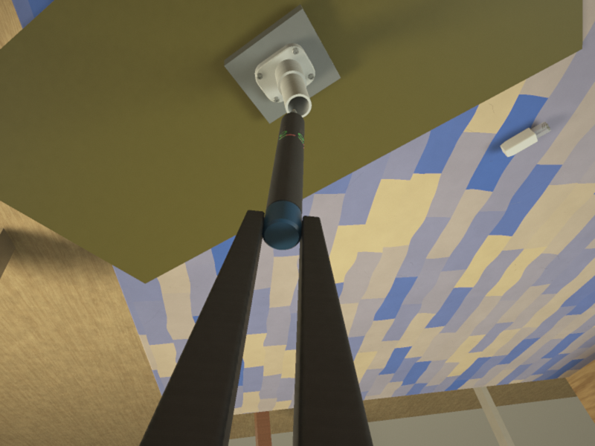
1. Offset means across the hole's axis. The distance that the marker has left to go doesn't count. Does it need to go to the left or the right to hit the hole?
right
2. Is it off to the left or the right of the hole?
left
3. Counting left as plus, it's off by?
3.8 mm
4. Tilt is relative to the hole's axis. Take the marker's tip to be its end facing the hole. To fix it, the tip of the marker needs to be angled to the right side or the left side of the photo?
It needs to be angled to the left side.
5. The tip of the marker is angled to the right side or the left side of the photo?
It is angled to the right side.
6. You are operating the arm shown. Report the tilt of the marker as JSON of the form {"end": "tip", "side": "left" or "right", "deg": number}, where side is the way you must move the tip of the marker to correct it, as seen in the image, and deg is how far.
{"end": "tip", "side": "left", "deg": 7}
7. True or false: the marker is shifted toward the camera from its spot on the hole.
True
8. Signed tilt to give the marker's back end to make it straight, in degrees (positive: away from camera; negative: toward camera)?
+13°
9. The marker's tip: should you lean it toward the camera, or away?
toward
